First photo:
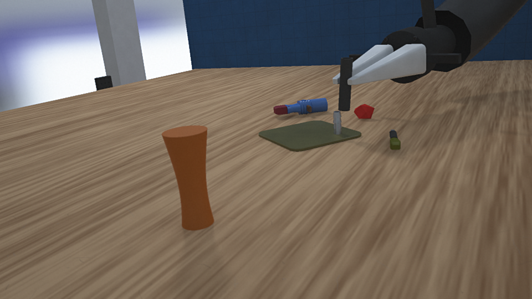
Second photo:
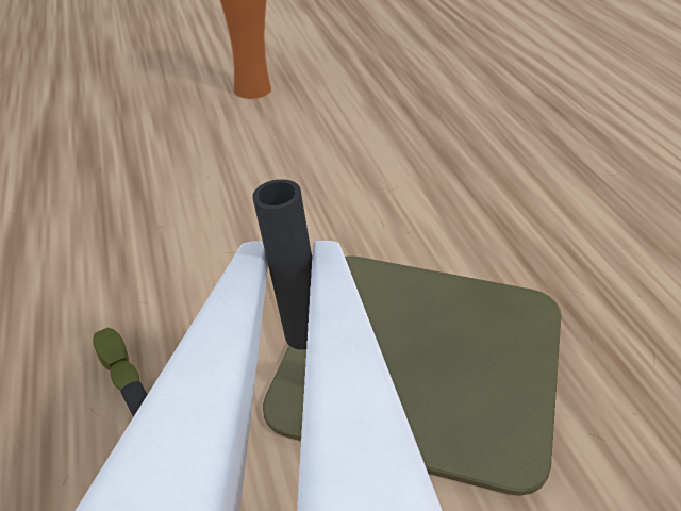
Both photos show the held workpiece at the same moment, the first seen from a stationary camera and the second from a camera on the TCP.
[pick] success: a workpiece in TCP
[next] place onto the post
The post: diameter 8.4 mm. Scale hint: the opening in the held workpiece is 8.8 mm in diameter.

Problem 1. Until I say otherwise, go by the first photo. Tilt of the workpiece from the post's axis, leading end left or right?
Left
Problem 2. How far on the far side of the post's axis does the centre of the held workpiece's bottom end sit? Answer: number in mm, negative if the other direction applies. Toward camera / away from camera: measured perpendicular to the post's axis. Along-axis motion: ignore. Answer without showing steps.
-3.5
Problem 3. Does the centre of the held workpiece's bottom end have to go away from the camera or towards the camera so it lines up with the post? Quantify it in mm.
Away, 3.5 mm
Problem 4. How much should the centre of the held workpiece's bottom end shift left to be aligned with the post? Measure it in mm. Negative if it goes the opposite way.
6.8
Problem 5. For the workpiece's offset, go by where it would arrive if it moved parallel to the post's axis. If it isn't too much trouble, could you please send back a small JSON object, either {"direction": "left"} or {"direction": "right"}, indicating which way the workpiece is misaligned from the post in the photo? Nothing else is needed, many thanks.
{"direction": "right"}
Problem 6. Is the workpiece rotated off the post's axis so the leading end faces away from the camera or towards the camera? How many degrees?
Away, 2°
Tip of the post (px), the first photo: (336, 111)
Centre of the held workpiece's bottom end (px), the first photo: (344, 109)
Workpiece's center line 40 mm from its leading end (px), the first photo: (346, 68)
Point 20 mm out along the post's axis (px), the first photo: (336, 91)
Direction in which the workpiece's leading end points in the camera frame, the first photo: [0.01, 0.94, 0.34]
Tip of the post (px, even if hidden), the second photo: (332, 336)
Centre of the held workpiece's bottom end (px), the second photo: (305, 334)
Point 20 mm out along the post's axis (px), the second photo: (330, 284)
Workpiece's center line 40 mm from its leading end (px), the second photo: (283, 225)
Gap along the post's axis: 2.1 mm
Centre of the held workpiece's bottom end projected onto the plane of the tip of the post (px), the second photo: (305, 339)
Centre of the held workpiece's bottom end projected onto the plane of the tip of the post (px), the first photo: (344, 112)
